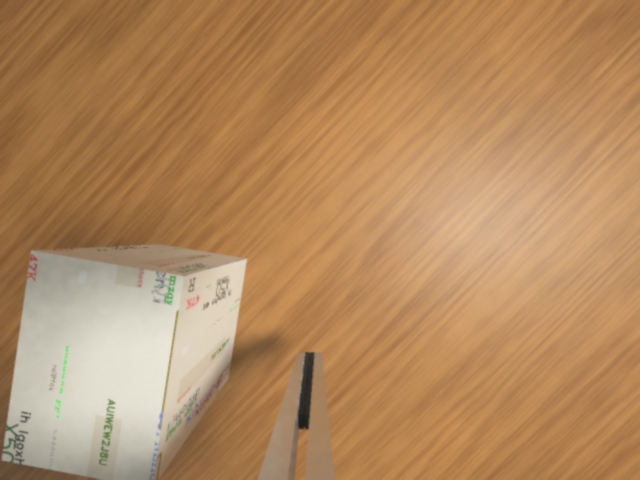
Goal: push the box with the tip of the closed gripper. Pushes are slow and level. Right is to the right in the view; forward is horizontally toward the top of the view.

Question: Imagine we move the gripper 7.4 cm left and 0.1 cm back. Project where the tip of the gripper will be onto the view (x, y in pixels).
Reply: (169, 357)

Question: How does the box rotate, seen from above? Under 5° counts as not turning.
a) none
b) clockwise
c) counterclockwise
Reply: b
